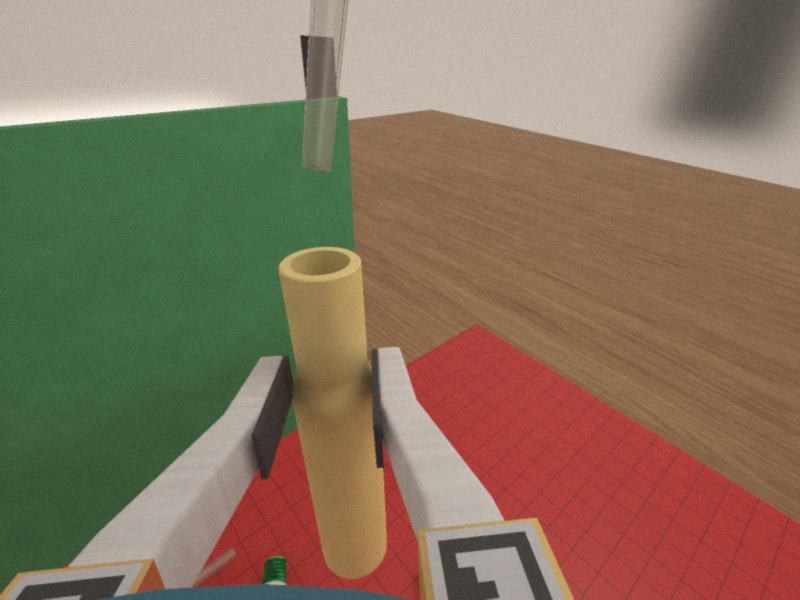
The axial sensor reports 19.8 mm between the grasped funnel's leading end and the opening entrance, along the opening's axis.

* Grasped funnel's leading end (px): (316, 169)
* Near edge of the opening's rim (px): (321, 275)
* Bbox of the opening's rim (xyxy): [289, 250, 350, 275]
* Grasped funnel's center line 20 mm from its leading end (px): (323, 79)
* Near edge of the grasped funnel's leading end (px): (317, 168)
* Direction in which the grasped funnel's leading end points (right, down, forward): [-0.13, 0.97, 0.21]
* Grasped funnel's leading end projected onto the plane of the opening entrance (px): (325, 247)
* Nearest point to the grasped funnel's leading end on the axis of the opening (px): (309, 179)
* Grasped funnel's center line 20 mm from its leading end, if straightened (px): (305, 73)
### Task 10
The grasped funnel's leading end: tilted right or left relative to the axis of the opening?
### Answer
Left
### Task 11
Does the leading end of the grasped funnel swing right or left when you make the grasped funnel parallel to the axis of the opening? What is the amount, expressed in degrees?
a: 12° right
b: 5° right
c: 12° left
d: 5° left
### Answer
a
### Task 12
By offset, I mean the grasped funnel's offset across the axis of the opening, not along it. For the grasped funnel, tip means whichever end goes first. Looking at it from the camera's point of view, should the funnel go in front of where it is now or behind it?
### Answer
front
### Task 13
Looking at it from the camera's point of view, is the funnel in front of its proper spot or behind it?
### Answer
behind
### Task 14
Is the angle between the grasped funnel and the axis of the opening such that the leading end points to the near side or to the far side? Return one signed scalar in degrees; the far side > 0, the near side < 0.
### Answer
-17
